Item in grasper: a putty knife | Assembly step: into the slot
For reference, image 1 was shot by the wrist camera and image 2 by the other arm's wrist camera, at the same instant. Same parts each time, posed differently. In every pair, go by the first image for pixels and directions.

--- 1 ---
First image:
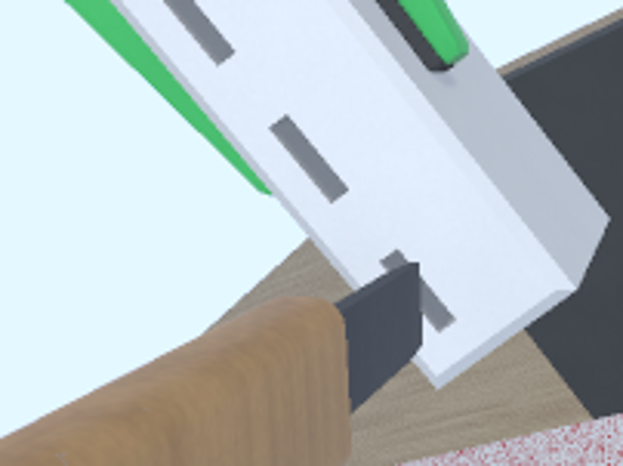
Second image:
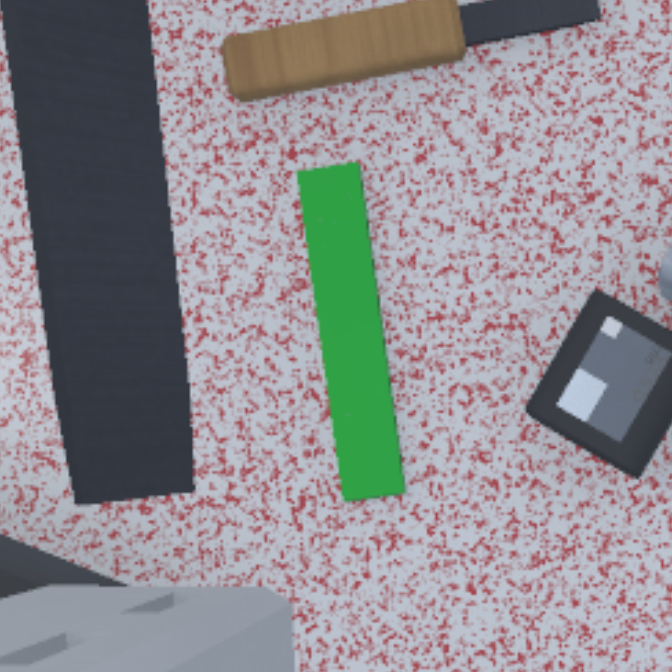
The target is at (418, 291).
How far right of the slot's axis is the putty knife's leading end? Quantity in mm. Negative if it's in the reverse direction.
1.9
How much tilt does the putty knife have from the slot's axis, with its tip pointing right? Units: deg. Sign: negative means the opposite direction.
1
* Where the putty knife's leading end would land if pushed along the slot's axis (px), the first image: (432, 286)
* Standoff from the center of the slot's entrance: 8.4 mm

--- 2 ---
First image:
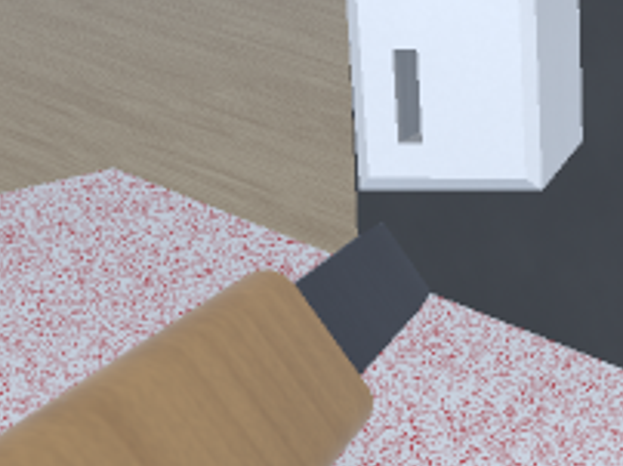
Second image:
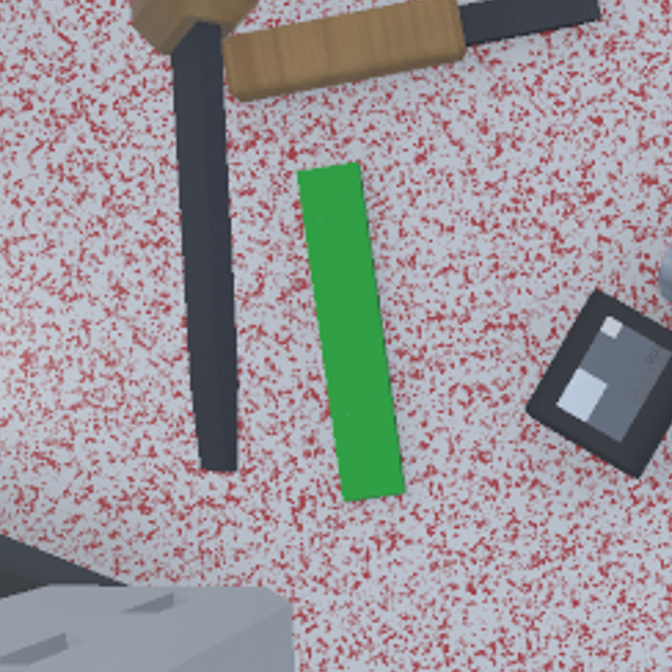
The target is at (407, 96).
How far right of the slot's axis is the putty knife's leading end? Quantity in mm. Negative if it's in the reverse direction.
0.6
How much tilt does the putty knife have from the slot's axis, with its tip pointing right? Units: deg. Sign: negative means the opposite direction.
0
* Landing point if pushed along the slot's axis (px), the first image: (423, 241)
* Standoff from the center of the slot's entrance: 10.0 mm

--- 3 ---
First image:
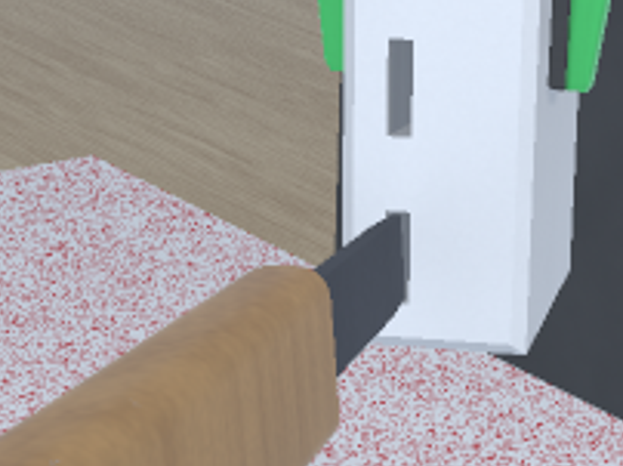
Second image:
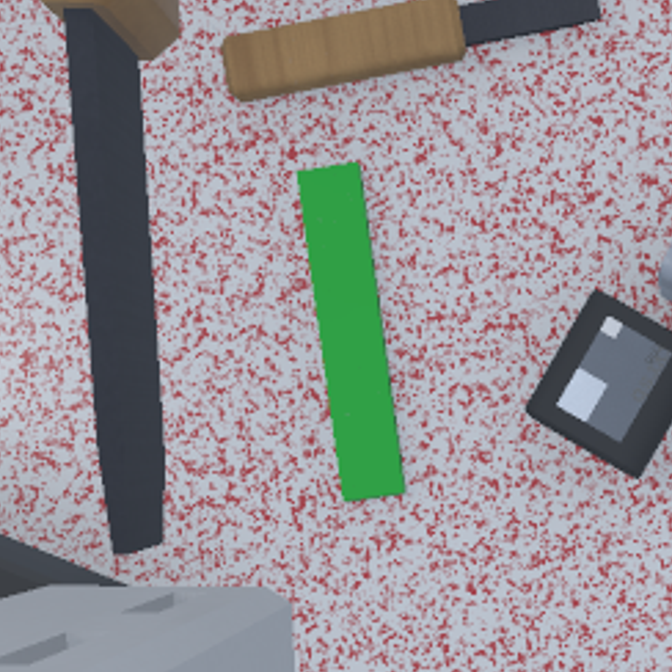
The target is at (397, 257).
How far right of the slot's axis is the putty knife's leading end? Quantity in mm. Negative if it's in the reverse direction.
1.4
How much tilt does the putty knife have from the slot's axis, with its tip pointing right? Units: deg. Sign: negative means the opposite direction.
0
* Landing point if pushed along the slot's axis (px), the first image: (408, 248)
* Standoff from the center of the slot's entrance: 4.4 mm

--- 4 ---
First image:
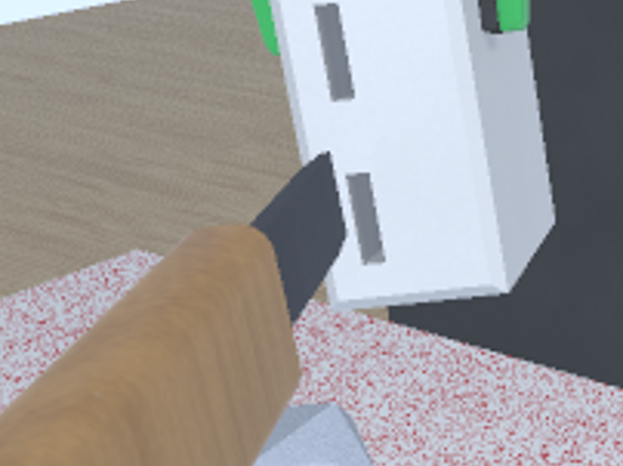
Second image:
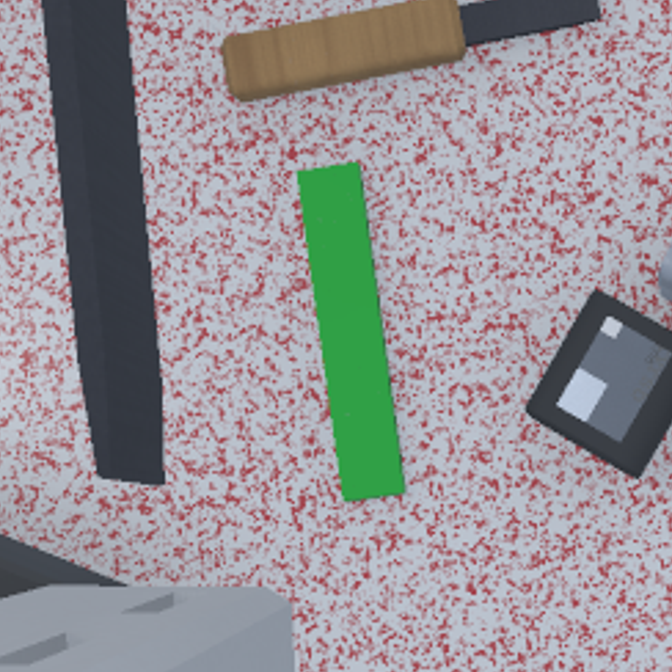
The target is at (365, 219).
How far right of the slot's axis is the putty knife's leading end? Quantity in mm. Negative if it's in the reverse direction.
-0.5
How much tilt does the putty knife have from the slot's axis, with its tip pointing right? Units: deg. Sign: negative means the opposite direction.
-4
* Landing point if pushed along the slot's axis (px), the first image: (358, 179)
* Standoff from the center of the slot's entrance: 9.9 mm
